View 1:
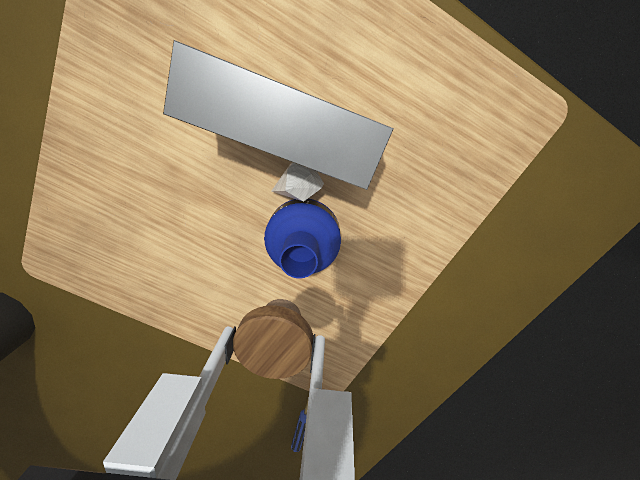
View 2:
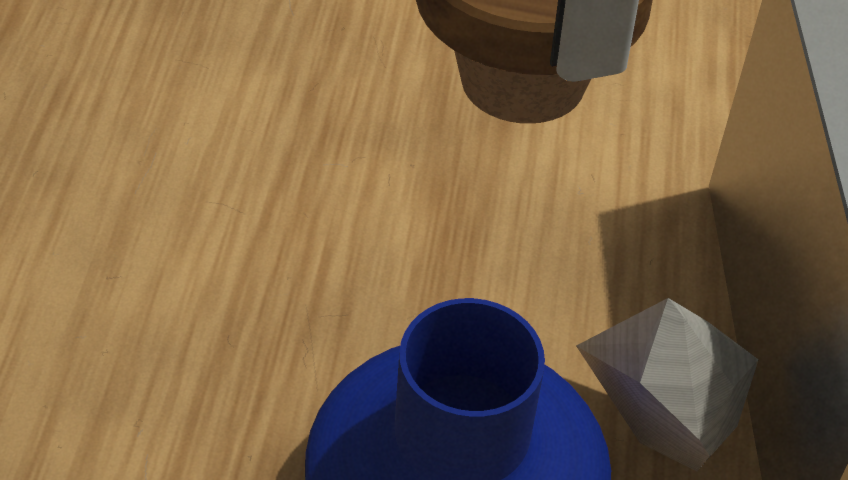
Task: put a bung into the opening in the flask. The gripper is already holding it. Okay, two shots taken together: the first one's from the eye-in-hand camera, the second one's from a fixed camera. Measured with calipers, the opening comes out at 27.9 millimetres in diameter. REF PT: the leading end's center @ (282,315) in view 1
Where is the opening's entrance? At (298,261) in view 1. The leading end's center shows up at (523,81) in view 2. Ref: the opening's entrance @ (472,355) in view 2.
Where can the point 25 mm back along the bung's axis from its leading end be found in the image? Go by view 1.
(273,346)
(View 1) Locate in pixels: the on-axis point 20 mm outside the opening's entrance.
(296,274)
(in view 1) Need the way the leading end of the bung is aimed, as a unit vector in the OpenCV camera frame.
[0.06, -0.40, 0.92]
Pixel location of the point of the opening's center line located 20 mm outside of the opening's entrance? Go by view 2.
(479,296)
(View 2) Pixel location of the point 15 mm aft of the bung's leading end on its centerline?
(530,13)
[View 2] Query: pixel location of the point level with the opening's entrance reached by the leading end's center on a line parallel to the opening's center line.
(487,339)
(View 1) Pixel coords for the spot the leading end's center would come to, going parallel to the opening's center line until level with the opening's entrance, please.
(294,256)
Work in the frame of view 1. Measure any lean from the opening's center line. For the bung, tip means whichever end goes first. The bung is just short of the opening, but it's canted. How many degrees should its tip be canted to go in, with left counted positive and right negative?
+2°
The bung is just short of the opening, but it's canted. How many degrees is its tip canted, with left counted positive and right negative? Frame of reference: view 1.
-2°
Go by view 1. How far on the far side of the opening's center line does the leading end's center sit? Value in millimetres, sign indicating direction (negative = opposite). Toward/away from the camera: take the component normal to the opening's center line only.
-3.9
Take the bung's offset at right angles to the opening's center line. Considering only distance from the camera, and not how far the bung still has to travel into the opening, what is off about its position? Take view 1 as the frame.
It is too close to the camera
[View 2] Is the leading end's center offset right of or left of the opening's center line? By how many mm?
right, 2.7 mm
